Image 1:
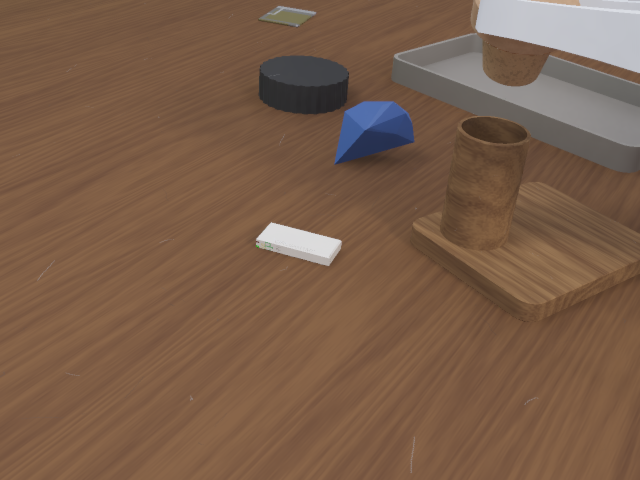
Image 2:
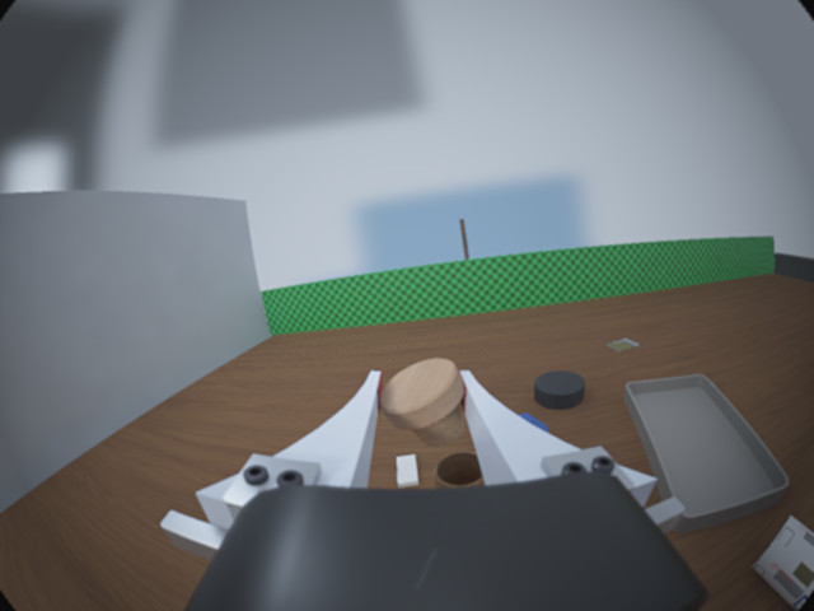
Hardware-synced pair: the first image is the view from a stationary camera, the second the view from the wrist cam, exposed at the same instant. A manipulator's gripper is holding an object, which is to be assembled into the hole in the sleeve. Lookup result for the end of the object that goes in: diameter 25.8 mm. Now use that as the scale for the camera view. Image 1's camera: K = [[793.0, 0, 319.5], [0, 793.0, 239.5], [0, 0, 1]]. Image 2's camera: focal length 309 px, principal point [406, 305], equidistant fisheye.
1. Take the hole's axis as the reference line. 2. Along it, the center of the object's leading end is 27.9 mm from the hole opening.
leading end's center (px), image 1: [510, 68]
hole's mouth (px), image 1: [494, 129]
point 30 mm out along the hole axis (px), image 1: [508, 56]
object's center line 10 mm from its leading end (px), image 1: [516, 46]
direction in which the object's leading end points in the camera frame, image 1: [-0.02, 0.65, 0.76]
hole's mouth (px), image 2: [461, 468]
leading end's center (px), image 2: [443, 430]
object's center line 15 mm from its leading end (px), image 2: [430, 407]
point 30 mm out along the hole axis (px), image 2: [457, 421]
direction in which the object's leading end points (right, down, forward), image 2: [0.44, 0.86, 0.25]
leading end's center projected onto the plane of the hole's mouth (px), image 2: [448, 473]
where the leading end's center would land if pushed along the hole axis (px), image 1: [496, 137]

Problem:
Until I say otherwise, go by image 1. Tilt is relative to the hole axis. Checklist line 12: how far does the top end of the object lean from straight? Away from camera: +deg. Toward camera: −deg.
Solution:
-18°

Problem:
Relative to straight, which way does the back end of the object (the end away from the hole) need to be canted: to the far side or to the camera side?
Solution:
Far side

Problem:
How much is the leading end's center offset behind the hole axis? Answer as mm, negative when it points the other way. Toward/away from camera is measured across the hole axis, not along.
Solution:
-7.3

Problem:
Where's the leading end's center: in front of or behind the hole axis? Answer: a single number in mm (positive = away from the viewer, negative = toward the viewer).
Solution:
-7.3

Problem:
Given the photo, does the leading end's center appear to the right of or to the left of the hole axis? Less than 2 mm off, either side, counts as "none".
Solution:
none

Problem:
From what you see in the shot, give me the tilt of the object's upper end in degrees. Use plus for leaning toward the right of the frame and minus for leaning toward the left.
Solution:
2°

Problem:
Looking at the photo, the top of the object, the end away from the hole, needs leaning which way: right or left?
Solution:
left
